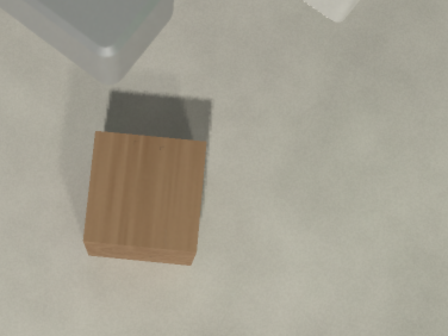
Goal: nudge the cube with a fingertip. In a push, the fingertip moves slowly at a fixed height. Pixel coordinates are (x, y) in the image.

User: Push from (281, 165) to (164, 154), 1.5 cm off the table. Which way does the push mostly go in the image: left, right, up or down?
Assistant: left

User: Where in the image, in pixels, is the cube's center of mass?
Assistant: (145, 201)

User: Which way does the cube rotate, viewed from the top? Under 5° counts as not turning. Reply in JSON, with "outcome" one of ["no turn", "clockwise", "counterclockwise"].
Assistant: {"outcome": "counterclockwise"}
